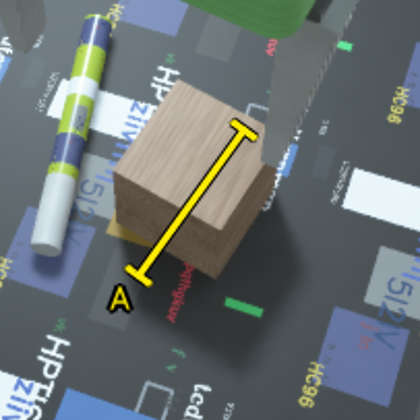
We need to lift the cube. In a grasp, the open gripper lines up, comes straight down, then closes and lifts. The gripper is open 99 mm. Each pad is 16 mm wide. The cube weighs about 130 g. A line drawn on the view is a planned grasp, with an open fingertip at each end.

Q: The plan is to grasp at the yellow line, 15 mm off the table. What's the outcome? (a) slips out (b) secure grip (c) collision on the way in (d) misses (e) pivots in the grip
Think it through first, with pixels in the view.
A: Open fingertips: (138, 275) and (243, 130)
Way in: clear.
The fingers overlap it by 45 mm from their tips.
Width at the pads: 60 mm
Once gripped, the pads press on it head-on.
Weight: about 130 g
Center of mass: (196, 180), 1 mm horizontally from the middle of where it's gripped
The pads can hold that.
Answer: b
